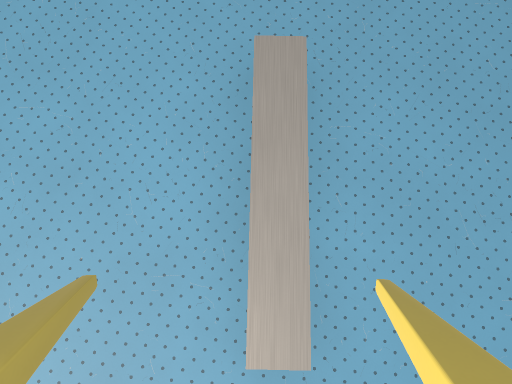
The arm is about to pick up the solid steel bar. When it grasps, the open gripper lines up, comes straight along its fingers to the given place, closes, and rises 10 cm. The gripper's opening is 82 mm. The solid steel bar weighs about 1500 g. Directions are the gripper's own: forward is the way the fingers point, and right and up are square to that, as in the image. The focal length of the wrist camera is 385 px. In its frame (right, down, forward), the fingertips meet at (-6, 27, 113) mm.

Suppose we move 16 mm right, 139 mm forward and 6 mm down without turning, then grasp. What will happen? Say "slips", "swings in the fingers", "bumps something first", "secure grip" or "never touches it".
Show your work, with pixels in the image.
Open fingertips: (209, 185) and (336, 187)
Their height above the table: 8 mm
Way in: clear.
The fingers overlap it by 23 mm from their tips.
Width at the pads: 34 mm
Once gripped, the pads press on it head-on.
Weight: about 1500 g
Center of mass: (278, 189)
The pads can hold that.
Answer: secure grip
